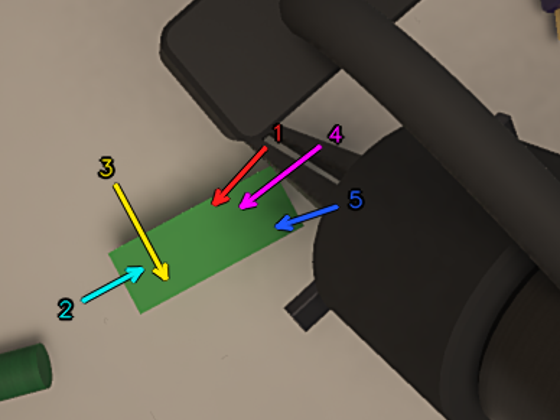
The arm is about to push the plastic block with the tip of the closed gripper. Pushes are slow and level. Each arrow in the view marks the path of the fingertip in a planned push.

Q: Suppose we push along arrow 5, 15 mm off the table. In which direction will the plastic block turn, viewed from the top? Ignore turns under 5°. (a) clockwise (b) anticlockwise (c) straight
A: c
